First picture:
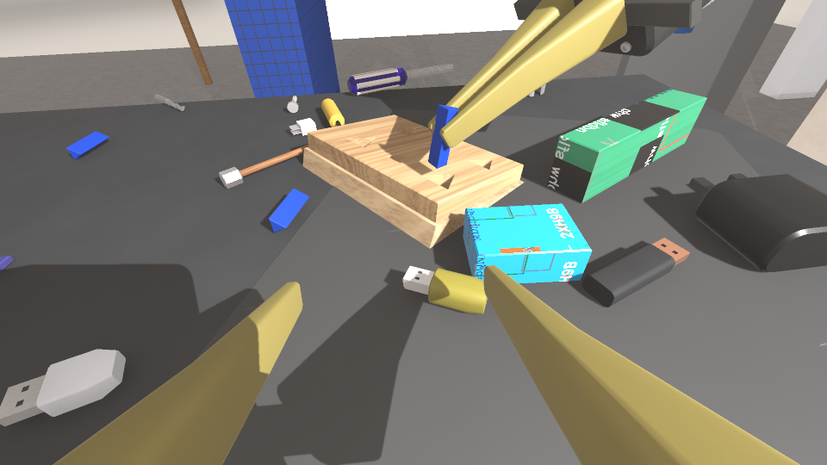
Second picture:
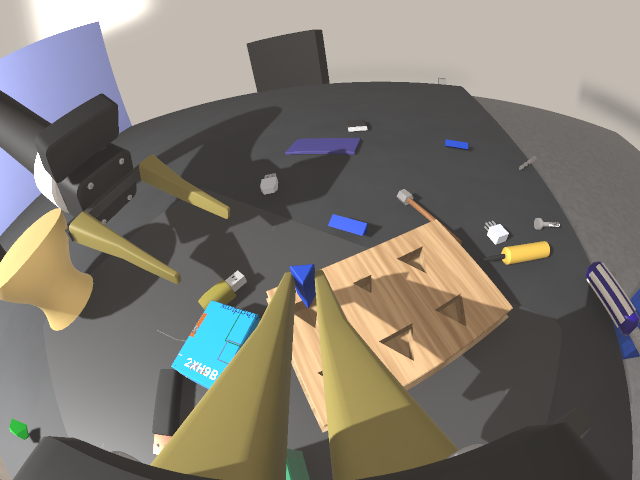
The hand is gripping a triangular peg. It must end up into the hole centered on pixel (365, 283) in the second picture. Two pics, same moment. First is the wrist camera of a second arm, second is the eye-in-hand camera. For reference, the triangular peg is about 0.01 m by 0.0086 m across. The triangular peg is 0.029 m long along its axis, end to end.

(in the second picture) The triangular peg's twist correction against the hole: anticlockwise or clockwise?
The twist correction is anticlockwise.
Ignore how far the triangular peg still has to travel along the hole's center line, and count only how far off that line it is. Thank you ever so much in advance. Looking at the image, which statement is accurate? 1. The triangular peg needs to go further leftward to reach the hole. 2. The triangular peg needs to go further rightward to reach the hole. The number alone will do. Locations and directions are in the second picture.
2
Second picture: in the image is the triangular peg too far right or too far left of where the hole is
too far left
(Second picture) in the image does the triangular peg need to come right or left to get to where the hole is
right
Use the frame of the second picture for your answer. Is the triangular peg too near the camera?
Yes
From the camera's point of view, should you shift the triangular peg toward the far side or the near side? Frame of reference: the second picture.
The far side
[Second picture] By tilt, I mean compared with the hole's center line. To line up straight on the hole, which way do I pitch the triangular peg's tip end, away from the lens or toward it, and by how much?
Toward the lens, 6°
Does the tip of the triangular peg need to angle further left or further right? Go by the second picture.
Further right
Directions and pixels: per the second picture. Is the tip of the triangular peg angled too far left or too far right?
Too far left
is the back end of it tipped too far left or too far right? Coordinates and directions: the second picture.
right
